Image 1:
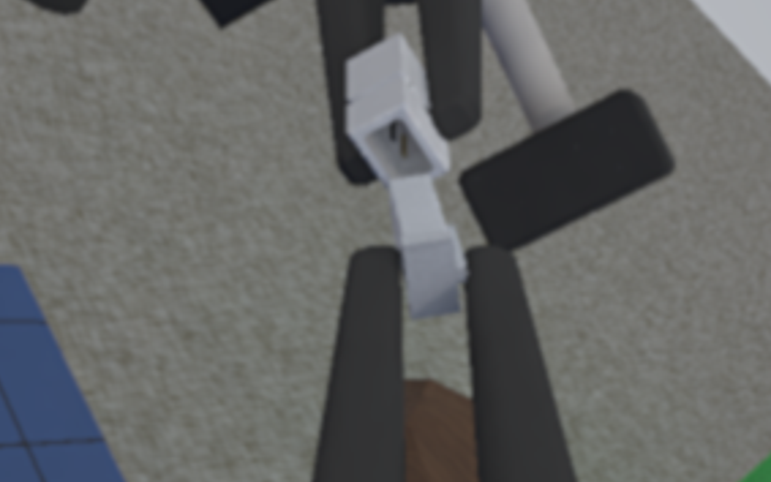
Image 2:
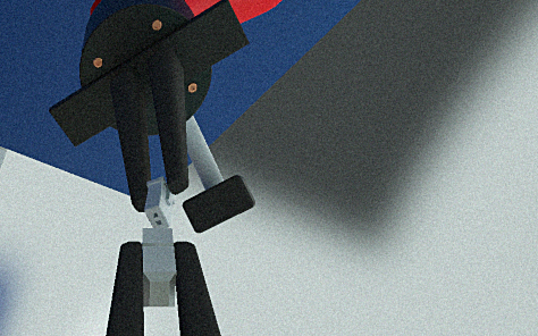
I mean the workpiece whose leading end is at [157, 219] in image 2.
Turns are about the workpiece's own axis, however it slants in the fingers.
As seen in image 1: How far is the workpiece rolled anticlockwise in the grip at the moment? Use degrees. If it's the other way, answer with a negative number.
+7
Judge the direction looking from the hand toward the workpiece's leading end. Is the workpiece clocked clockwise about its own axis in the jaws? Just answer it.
No
